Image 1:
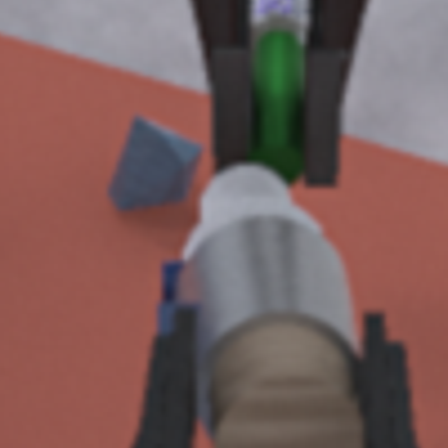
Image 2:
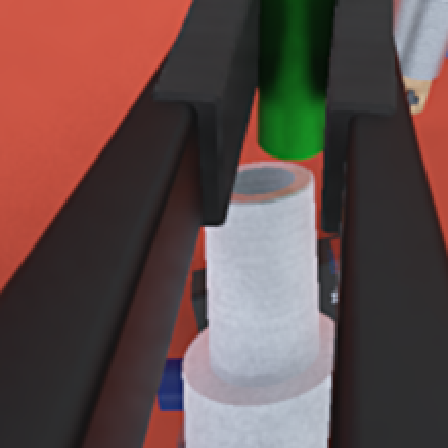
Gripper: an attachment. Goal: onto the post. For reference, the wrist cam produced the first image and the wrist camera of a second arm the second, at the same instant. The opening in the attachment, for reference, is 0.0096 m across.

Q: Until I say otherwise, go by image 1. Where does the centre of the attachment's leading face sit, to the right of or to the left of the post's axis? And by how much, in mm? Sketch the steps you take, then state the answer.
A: Leading end at x=246, y=208, post at x=275, y=168
Gap along the axis ≈ 8.3 mm
Pushed straight on, it lands at x=248, y=175
Its miss has a component of 26.8 px left
Scale that way ≈ 6.1 px/mm
Offset = 26.8 / 6.1 = 4.4 mm
So: Left, 4.4 mm
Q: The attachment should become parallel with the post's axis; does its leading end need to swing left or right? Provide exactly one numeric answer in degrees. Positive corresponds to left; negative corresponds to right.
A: -6
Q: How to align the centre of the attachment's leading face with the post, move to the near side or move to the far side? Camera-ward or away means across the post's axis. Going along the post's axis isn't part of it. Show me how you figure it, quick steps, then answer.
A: Image 1: leading end at x=246, y=208, post at x=275, y=168
Image 2: leading end at x=259, y=180, post at x=293, y=136
Let g be the gap along the axis, d the offset away from image 1's camera, and s the offset to the right in image 1
s ≈ -4.4 mm
In image 1 it looks 6.5 mm out along the axis: 0.61 g + 0.79 d + 0.01 s = 6.5
In image 2 it looks 5.5 mm out along the axis: 0.81 g - 0.59 d + 0.03 s = 5.5
Solving: g = 8.3 mm, d = 1.9 mm
So: Near side
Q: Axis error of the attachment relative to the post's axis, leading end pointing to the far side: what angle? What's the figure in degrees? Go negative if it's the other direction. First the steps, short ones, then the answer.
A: If it were straight, the attachment would be seen about 40° from end-on
It's seen about 22° from end-on
Its rear end leans 40 - 22 = 18° to the near side, so its leading end points to the far side
So: 18
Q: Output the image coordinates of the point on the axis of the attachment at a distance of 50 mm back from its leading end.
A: x=274, y=363
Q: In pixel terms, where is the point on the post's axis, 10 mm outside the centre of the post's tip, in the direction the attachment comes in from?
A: x=274, y=207
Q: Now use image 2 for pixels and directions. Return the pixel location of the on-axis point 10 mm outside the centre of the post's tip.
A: x=290, y=201
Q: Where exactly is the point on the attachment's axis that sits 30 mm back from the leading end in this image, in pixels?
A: x=267, y=409
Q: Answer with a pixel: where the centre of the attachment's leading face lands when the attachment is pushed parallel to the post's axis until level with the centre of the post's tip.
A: x=260, y=126
